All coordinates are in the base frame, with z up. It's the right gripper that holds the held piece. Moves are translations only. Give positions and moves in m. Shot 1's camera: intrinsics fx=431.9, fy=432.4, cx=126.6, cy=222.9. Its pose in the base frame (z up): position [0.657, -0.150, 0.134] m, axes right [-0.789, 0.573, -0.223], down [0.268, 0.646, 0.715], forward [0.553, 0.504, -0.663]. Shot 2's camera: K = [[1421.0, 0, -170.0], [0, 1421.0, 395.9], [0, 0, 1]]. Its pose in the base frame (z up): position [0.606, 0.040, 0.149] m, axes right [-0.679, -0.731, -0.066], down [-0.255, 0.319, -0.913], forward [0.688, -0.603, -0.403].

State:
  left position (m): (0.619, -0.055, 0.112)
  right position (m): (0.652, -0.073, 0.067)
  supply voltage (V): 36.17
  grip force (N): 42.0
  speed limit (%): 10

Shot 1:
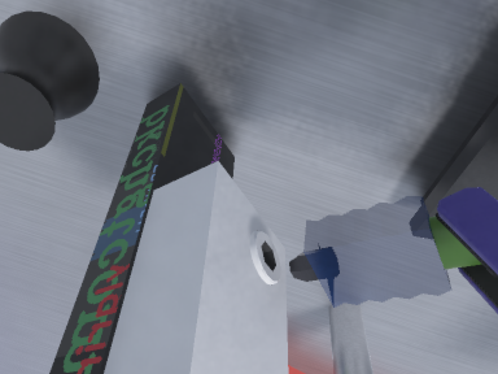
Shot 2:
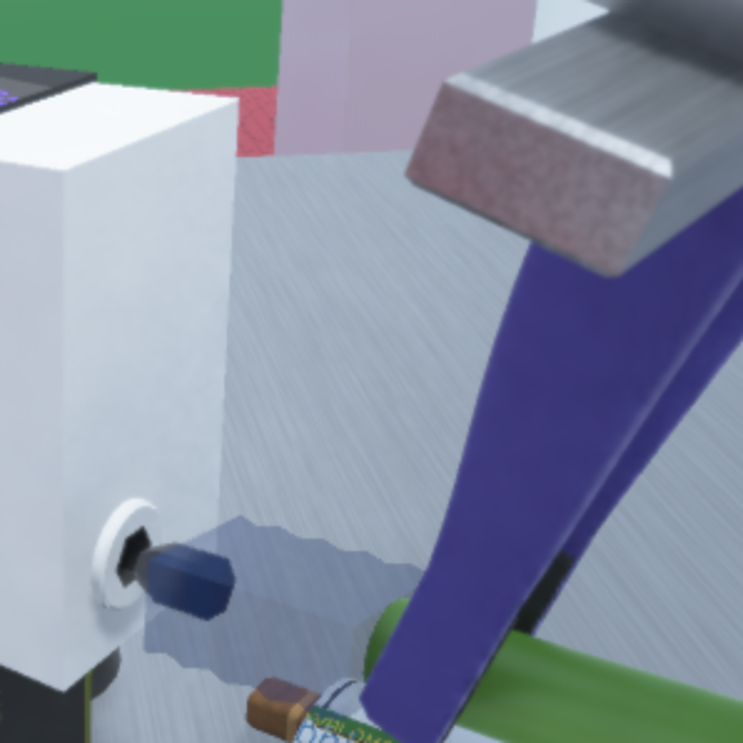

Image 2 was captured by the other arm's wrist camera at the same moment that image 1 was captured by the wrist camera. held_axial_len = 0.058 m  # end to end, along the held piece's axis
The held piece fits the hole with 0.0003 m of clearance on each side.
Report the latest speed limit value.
10%
